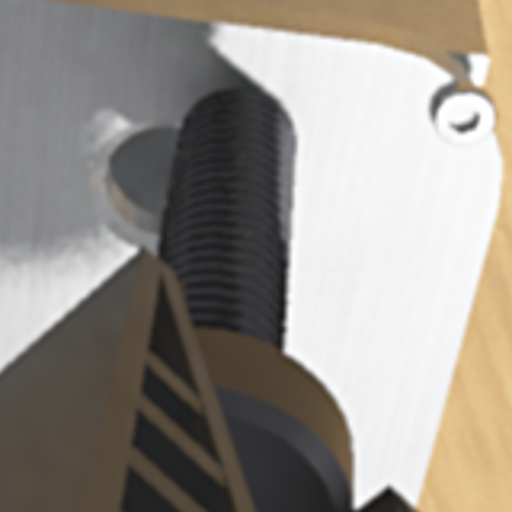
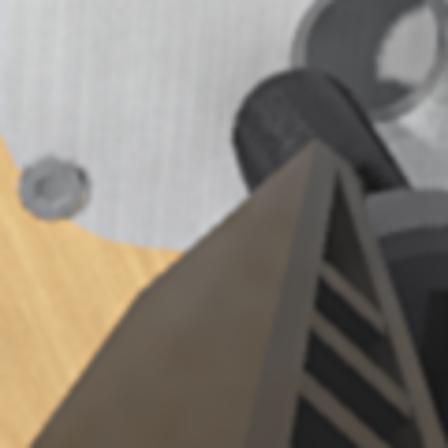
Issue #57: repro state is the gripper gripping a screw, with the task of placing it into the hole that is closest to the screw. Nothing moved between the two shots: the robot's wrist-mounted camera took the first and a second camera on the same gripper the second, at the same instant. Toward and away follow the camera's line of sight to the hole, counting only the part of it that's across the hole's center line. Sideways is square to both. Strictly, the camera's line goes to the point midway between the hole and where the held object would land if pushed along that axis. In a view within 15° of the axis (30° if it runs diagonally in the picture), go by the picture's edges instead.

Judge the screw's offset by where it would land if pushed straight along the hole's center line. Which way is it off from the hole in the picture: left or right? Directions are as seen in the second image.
Left
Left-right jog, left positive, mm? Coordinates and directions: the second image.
-9.2 mm
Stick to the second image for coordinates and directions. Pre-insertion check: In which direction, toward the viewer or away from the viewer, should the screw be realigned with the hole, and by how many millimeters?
Toward the viewer, 2.0 mm
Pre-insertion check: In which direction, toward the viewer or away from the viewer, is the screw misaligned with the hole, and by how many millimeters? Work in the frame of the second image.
Away from the viewer, 2.0 mm
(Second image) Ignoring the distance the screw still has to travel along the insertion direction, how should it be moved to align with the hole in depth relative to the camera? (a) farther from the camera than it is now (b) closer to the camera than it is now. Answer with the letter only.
b
